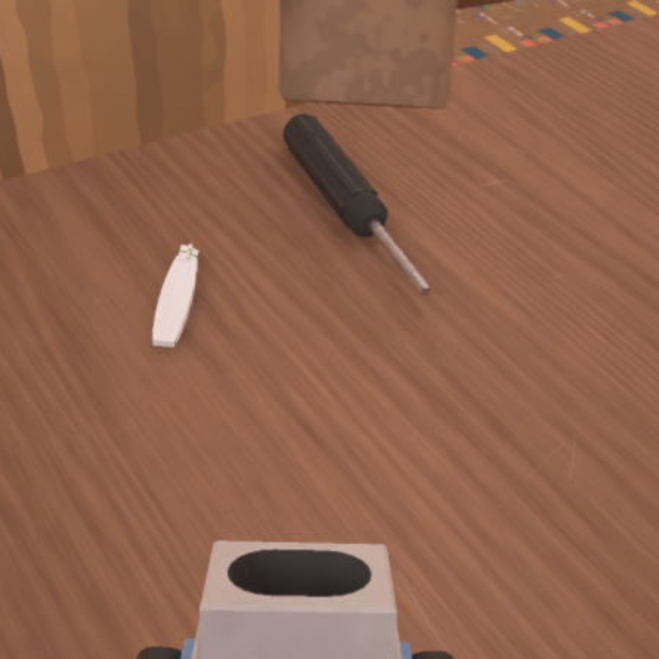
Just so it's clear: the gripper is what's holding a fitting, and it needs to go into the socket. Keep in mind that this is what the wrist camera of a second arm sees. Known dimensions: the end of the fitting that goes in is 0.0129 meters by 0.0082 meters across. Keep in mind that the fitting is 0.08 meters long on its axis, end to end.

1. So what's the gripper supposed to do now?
Tilt the fitting's tail end 2° toward the camera, pivoting on its tip. Turn it 23° clockwise, as seen from its tail end. Shift the fitting 4 mm left and 3 mm away from the camera. Then slide it straight in.
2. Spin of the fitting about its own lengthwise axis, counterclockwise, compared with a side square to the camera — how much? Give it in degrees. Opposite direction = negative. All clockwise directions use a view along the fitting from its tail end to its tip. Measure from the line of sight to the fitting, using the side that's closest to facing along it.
26
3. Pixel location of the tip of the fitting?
[365, 104]
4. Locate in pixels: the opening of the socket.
[299, 571]
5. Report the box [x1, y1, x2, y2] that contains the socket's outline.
[227, 549, 371, 596]
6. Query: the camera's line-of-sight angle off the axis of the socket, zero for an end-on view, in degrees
60°
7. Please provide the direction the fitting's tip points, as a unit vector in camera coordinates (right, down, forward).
[-0.05, 0.94, 0.33]
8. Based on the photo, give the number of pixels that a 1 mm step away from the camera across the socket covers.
5.5
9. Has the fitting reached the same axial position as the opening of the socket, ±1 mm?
no
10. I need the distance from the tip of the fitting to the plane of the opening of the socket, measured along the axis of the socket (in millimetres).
41 mm
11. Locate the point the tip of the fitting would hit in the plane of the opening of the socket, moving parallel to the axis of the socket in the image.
[342, 588]
